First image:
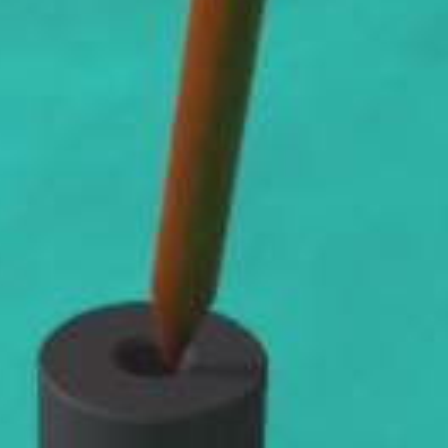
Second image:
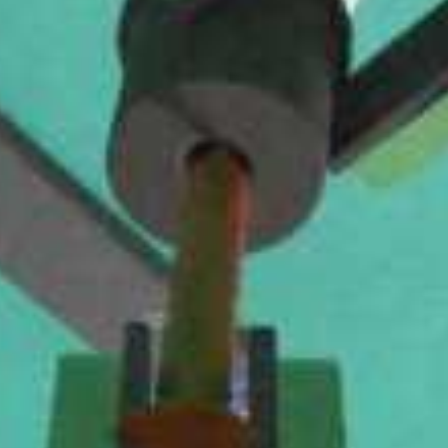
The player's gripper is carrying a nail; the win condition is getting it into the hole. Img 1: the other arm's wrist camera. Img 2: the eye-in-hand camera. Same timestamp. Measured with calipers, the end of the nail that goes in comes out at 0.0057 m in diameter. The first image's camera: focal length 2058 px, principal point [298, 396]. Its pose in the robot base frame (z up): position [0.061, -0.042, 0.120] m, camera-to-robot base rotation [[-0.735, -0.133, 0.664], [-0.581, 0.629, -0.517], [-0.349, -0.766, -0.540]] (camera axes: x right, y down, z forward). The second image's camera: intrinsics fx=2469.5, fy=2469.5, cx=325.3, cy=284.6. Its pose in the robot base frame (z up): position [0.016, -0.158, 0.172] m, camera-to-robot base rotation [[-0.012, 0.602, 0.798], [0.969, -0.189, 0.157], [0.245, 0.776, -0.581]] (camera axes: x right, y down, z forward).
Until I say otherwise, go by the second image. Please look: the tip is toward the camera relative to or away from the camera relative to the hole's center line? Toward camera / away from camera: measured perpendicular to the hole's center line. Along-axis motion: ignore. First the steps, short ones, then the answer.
The second image: tip at [220, 147], hole at [215, 170]
The first image: tip at [171, 367], hole at [153, 355]
Let g be the gap along the axis, d the offset away from the second image's camera, and s the offset to the right in the second image
s ≈ 0.1 mm
In the second image it looks -2.1 mm out along the axis: 0.57 g + 0.82 d = -2.1
In the first image it looks -0.9 mm out along the axis: 0.86 g + 0.4 d - 0.32 s = -0.9
Solving: g = 0.3 mm, d = -2.7 mm
Answer: toward

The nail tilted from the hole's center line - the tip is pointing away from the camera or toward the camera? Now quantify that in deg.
away, 10 deg
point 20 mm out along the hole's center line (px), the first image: [156, 146]
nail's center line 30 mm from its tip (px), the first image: [217, 70]
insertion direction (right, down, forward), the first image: [-0.05, 0.85, 0.53]
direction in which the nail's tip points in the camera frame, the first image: [-0.16, 0.75, 0.64]
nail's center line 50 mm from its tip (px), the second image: [190, 421]
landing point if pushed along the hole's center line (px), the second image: [220, 146]
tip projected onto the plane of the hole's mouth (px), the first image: [171, 369]

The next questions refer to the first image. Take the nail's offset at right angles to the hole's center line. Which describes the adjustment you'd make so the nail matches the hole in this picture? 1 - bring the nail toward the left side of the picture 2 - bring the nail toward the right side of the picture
1

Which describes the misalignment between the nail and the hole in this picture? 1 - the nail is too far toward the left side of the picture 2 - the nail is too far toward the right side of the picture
2
